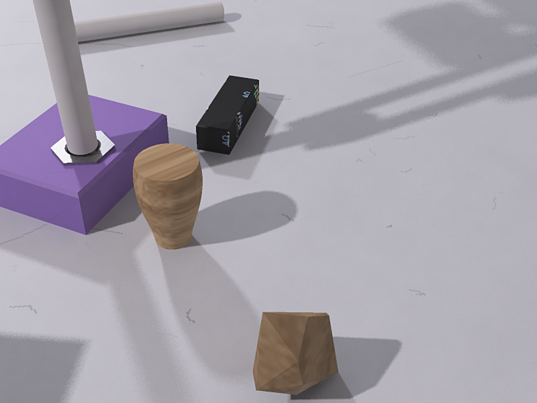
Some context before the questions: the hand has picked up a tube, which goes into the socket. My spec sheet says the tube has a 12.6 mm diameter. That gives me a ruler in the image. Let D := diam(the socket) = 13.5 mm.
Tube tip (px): [82, 145]
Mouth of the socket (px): [82, 146]
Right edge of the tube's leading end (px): [97, 142]
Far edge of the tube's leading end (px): [81, 136]
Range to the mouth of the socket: 30.9 cm
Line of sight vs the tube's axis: 53 deg
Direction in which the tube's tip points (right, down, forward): [-0.01, 0.73, 0.69]
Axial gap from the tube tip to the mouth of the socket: 1.9 mm
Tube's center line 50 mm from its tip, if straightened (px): [63, 34]
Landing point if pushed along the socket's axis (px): [83, 149]
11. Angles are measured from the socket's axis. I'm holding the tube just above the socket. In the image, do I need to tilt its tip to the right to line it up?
No
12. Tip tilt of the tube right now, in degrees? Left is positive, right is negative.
-2°
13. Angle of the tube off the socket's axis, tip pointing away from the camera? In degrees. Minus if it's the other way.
+4
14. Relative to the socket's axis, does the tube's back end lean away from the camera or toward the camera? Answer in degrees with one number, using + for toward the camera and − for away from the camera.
+4
